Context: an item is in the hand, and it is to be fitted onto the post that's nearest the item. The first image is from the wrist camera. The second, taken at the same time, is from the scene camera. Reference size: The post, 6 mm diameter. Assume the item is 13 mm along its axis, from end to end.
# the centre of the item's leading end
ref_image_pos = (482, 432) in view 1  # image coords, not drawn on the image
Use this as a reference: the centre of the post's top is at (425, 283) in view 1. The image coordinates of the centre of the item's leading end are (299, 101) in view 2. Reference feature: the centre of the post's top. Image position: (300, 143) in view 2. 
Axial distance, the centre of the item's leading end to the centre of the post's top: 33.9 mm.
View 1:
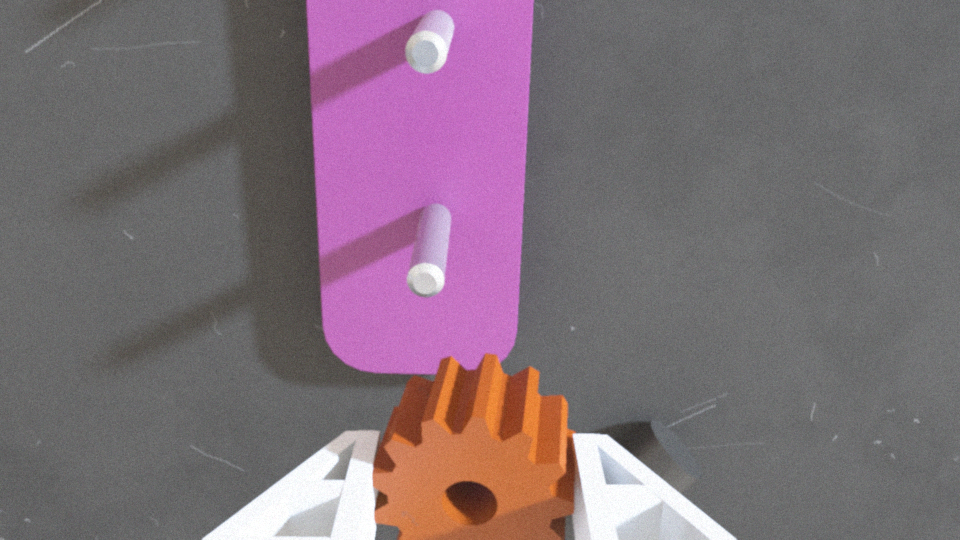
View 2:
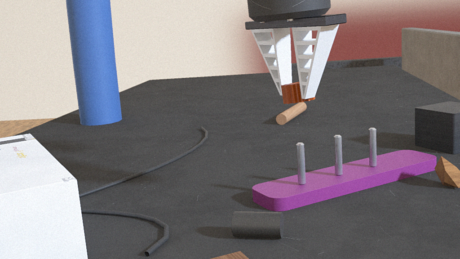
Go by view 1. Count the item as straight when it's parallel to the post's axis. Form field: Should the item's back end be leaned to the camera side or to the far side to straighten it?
The back end should be leaned 2.5° to the camera side.

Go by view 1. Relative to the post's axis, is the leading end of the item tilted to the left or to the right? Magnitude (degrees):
6.0° right

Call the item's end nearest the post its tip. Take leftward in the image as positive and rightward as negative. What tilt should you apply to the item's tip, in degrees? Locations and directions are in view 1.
6.0°

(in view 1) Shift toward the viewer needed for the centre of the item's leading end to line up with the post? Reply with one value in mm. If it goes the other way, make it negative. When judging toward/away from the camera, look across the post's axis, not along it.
+4.9

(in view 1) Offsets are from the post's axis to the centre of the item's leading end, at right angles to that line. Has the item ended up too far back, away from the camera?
Yes
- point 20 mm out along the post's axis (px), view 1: (415, 340)
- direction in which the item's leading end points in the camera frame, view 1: [0.11, -0.41, 0.90]
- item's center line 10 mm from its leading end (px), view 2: (297, 87)
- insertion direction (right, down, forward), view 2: [0.07, 0.98, 0.20]
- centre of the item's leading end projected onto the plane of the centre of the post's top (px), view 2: (301, 146)
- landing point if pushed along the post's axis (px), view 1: (483, 315)

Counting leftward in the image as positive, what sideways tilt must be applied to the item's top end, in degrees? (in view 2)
-5.2°
